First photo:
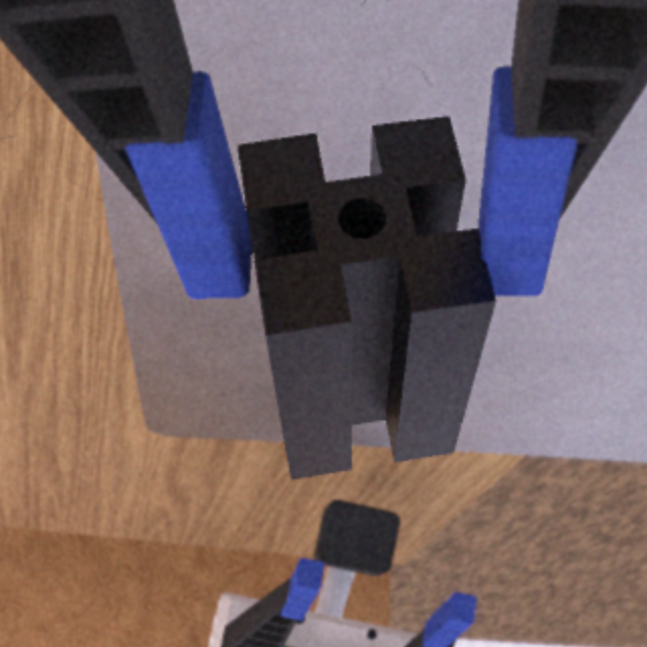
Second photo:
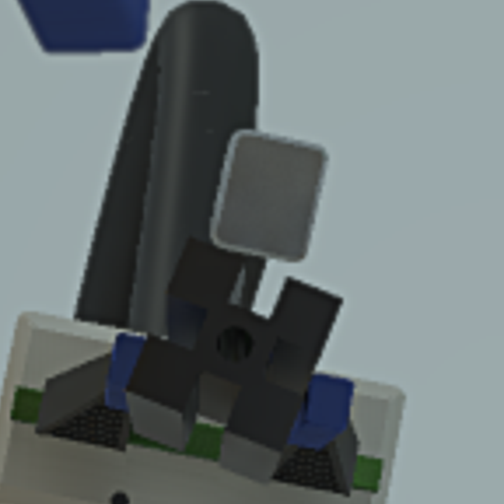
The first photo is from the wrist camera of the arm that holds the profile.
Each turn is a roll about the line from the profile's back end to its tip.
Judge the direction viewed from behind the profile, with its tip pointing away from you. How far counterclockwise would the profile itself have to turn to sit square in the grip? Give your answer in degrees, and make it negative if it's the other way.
-11
